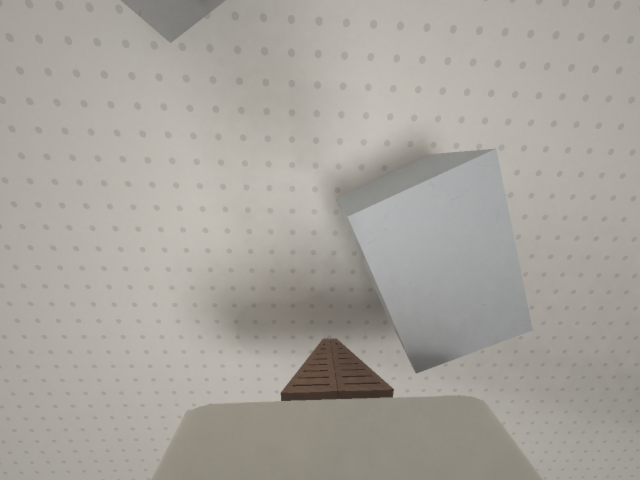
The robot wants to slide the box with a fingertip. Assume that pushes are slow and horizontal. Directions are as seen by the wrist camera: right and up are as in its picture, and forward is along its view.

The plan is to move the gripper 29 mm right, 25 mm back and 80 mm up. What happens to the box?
It slides, and turns clockwise by about 25° (seen from above).

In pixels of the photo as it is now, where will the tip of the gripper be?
(387, 210)

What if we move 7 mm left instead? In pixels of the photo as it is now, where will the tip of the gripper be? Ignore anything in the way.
(317, 345)
